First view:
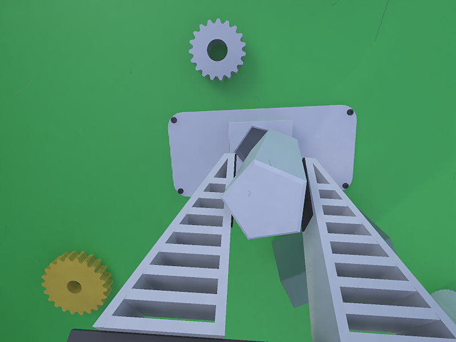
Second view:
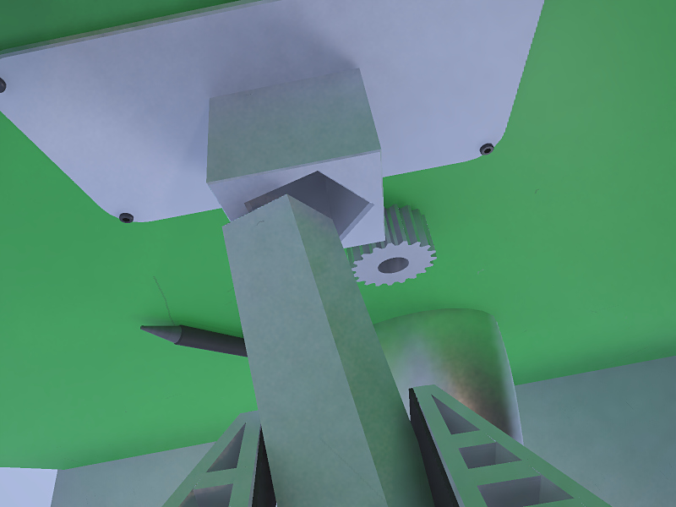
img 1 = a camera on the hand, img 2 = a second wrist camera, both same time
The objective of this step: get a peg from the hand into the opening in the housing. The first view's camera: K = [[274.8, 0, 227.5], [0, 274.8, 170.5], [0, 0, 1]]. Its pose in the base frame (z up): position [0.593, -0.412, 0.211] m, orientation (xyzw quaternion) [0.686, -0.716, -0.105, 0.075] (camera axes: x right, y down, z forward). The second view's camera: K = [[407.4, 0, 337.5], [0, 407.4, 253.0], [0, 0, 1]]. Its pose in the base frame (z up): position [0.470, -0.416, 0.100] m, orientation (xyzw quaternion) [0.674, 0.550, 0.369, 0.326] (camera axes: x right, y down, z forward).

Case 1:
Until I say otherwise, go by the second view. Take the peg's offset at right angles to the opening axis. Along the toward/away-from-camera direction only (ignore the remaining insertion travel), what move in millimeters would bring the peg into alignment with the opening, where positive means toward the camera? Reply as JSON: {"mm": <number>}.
{"mm": 1.7}
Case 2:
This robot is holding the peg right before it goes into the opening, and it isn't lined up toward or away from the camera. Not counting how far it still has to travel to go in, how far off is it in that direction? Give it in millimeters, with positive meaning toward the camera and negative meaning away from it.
-1.7 mm
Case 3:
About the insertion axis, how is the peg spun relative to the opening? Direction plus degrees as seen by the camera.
CW 5°
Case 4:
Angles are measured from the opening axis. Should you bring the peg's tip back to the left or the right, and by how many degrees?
The right, 9°
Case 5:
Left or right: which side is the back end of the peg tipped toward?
Right
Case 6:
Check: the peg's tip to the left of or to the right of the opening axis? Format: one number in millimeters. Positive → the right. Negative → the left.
-9.1
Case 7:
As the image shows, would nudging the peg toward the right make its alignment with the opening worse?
No
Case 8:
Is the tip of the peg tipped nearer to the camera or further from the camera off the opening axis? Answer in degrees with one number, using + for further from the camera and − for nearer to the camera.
2
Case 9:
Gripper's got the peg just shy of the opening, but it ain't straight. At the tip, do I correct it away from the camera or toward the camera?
Toward
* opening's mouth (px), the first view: [260, 151]
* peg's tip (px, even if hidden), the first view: [275, 151]
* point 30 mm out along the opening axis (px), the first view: [265, 161]
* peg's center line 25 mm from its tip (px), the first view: [273, 160]
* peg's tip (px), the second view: [276, 230]
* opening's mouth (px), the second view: [309, 216]
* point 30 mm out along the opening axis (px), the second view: [322, 320]
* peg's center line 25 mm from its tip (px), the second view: [299, 312]
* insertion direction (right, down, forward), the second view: [-0.14, -0.85, 0.52]
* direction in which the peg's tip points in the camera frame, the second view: [-0.30, -0.80, 0.52]
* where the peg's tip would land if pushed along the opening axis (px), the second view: [275, 223]
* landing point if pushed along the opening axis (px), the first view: [275, 150]
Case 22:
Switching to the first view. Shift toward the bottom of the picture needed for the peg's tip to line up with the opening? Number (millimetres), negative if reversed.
0.6
